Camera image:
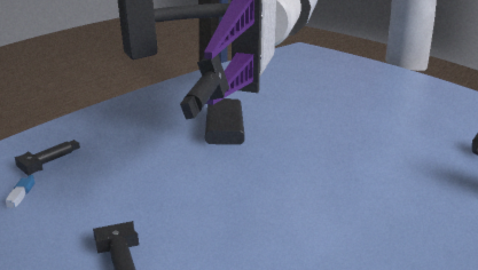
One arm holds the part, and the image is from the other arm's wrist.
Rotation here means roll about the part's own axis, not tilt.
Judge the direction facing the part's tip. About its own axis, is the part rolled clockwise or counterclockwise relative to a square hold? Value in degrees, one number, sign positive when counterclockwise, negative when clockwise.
18
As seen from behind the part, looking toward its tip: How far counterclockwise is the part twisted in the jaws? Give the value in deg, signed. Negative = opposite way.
-18
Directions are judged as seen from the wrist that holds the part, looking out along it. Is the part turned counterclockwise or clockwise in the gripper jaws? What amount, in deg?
18° clockwise
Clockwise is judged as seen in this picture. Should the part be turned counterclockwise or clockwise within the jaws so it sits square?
Clockwise
